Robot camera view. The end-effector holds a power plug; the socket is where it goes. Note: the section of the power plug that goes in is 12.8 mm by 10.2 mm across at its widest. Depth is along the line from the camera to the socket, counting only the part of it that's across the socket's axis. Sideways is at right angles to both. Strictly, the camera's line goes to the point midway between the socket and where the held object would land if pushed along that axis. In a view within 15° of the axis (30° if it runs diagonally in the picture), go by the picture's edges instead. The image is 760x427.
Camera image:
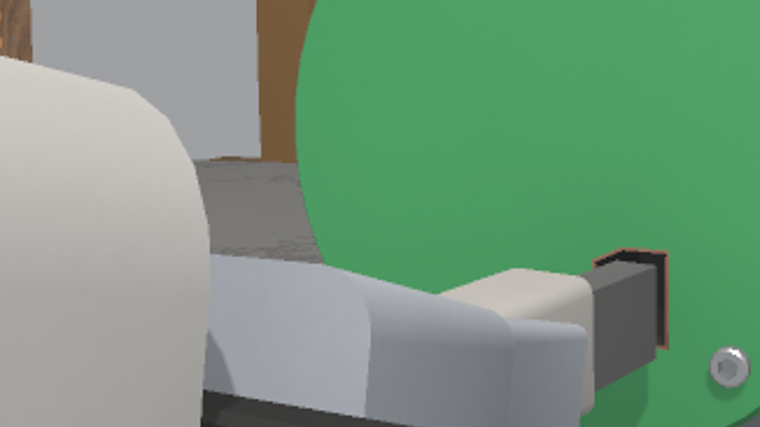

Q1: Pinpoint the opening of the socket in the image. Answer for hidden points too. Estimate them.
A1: (630, 297)

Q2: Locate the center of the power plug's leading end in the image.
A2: (624, 307)

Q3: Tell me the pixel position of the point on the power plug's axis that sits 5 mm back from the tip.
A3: (604, 316)

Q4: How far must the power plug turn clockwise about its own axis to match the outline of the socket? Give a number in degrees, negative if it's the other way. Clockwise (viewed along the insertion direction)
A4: 0

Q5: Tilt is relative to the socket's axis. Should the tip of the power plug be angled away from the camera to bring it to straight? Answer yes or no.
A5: yes

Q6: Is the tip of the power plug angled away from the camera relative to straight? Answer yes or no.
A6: no
